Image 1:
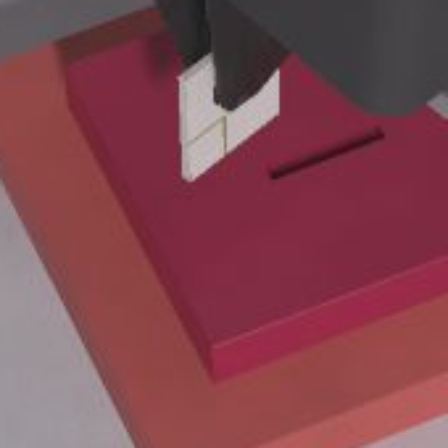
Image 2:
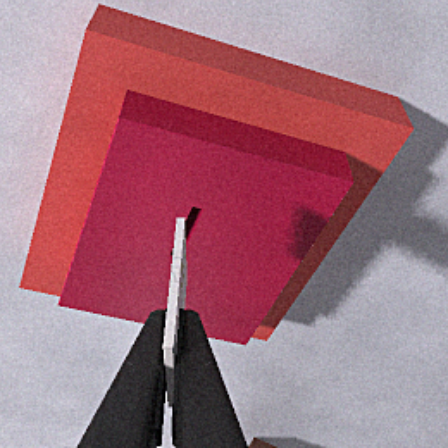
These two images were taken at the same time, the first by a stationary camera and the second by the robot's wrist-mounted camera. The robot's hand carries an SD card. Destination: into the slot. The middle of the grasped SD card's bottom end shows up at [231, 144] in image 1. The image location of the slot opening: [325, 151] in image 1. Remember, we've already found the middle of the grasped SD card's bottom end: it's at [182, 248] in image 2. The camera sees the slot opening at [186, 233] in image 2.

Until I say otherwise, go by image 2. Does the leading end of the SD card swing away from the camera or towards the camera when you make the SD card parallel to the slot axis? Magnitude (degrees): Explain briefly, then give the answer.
Leading end at [182, 248]
30 mm back along its center line: [171, 368]
If it were straight, that would be at [171, 368]
The difference has a component of 0.0 px away from the camera
At about 2.53 px/mm, that's 0.0 / 2.53 = 0.0 mm
Its back end leans asin(0.0 / 30) = 0° that way
So: 0°

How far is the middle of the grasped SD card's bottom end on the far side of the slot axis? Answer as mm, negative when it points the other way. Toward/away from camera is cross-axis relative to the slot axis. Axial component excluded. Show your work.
Image 2: leading end at [182, 248], slot at [186, 233]
Image 1: leading end at [231, 144], slot at [325, 151]
Let g be the gap along the axis, d the offset away from image 2's camera, and s the offset to the right in image 2
s ≈ -0.8 mm
In image 2 it looks 3.9 mm out along the axis: 0.78 g + 0.63 d = 3.9
In image 1 it looks -18.4 mm across the axis (right is positive): 0.76 d - 0.65 s = -18.4
Solving: g = 25.1 mm, d = -24.9 mm
So: -24.9

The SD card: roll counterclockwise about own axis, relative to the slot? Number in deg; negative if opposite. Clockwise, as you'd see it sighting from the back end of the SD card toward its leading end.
19

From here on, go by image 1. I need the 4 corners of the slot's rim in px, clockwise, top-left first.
[263, 166], [377, 123], [386, 137], [271, 180]

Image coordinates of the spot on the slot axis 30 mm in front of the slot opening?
[328, 61]

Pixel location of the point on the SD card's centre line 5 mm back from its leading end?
[230, 129]

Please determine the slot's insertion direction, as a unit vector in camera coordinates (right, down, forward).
[0.01, 0.44, 0.90]

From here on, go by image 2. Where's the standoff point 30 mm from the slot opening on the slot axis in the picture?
[178, 322]

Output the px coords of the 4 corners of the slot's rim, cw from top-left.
[192, 206], [204, 209], [180, 258], [169, 255]

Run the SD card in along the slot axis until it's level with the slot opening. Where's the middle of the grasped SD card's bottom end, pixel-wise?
[188, 179]

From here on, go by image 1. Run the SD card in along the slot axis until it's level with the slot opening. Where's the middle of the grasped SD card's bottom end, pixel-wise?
[232, 218]

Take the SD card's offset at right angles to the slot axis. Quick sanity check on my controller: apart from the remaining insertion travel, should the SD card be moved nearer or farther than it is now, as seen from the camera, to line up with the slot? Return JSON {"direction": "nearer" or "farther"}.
{"direction": "farther"}
